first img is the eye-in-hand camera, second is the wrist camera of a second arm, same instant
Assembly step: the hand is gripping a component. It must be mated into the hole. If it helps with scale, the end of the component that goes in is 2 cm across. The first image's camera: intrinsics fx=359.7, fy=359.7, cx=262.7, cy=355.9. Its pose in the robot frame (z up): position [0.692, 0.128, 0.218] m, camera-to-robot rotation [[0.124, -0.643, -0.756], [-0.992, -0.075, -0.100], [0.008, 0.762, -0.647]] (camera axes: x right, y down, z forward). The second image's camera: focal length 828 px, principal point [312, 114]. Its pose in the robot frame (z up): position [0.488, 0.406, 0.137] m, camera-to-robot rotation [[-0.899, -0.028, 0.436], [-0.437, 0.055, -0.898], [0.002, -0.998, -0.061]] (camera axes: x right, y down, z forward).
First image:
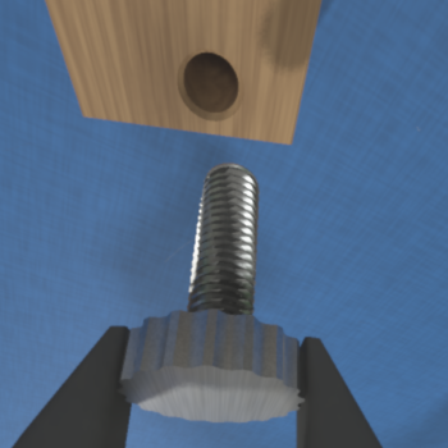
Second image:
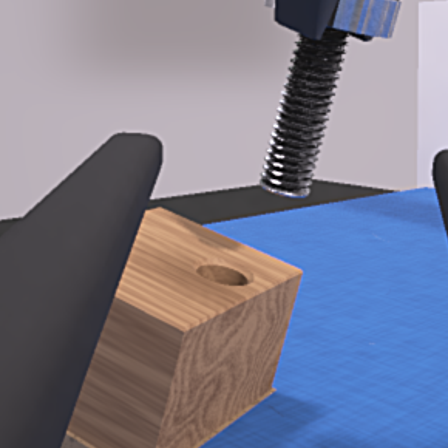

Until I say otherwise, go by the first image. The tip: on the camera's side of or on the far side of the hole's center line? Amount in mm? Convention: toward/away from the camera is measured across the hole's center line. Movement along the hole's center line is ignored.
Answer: 9.7 mm to the far side

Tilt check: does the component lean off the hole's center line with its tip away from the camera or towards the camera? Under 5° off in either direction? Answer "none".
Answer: none

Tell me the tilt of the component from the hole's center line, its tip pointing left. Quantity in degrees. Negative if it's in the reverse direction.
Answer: 0.0
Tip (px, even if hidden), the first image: [231, 186]
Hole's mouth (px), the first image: [210, 87]
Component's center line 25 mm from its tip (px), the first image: [227, 241]
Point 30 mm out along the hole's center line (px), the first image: [203, 142]
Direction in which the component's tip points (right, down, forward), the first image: [0.03, -0.91, 0.41]
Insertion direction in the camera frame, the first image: [0.03, -0.91, 0.41]
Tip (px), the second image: [283, 189]
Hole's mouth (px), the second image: [223, 271]
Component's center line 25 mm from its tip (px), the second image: [299, 126]
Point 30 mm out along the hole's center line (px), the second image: [242, 197]
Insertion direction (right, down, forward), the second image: [-0.25, 0.95, 0.18]
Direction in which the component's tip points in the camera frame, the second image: [-0.25, 0.95, 0.18]
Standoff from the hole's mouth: 35.9 mm
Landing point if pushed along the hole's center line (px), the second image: [260, 276]
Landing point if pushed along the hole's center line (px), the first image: [237, 121]
